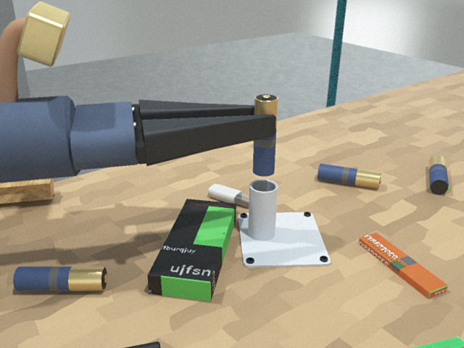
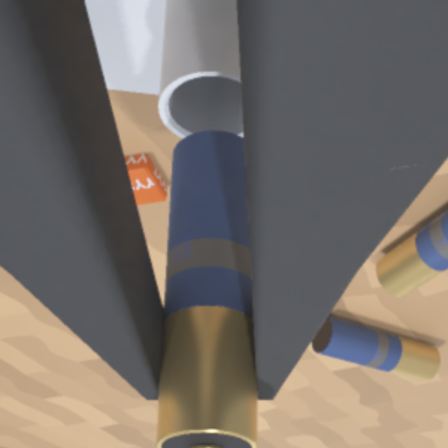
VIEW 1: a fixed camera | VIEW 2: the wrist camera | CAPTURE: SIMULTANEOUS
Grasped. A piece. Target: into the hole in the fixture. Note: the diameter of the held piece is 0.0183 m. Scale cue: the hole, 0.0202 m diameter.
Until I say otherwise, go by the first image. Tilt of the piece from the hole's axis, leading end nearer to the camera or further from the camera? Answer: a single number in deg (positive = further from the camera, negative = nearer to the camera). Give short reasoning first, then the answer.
If it were straight, the piece would be seen about 64° from end-on
It's seen about 64° from end-on
Its tail end leans 64 - 64 = 0°
Answer: 0
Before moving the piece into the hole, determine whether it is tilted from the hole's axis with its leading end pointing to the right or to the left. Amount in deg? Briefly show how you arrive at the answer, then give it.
Leading end at (263, 172)
50 mm back along its center line: (265, 115)
If it were straight, that would be at (266, 115)
The difference has a component of 0.5 px to the left
At about 1.26 px/mm, that's 0.5 / 1.26 = 0.4 mm
Its tail end leans asin(0.4 / 50) = 0° that way
Answer: 0°
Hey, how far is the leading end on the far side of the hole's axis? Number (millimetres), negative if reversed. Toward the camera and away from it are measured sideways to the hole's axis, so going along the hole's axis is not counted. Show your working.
The first image: leading end at (263, 172), hole at (263, 185)
The second image: leading end at (215, 157), hole at (214, 111)
Let g be the gap along the axis, d the offset away from the first image's camera, and s the offset to the right in the first image
s ≈ -0.7 mm
In the first image it looks 11.4 mm out along the axis: 0.88 g + 0.47 d = 11.4
In the second image it looks 0.7 mm across the axis (right is positive): 0.98 d - 0.21 s = 0.7
Solving: g = 12.7 mm, d = 0.6 mm
Answer: 0.6
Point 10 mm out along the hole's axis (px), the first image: (264, 175)
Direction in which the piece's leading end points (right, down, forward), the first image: [0.00, 0.89, 0.45]
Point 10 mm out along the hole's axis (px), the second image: (212, 148)
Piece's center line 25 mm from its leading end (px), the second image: (212, 258)
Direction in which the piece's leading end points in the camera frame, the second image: [0.00, -0.91, 0.41]
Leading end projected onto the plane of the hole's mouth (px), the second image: (217, 109)
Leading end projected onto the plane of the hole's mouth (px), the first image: (262, 185)
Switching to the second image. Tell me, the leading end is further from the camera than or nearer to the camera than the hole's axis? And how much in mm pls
0.6 mm nearer
